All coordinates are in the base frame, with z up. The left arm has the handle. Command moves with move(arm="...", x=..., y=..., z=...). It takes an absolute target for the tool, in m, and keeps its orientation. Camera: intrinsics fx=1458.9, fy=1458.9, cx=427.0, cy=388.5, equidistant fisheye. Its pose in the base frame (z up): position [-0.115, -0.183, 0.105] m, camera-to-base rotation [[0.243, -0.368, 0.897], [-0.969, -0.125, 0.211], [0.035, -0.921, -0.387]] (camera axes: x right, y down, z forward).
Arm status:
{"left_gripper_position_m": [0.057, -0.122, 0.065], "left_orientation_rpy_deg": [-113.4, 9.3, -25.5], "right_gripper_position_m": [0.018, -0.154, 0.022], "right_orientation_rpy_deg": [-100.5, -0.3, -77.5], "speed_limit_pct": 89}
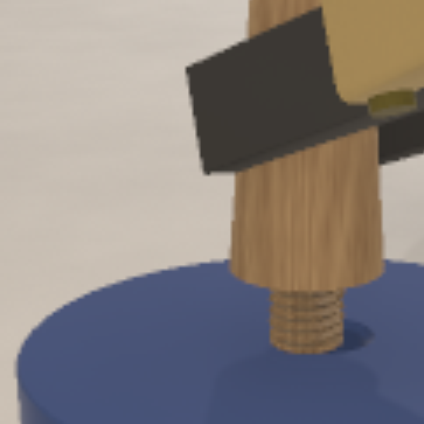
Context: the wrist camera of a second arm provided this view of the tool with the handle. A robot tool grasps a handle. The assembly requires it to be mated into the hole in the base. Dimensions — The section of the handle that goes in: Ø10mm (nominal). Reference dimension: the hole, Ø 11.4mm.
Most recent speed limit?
89%
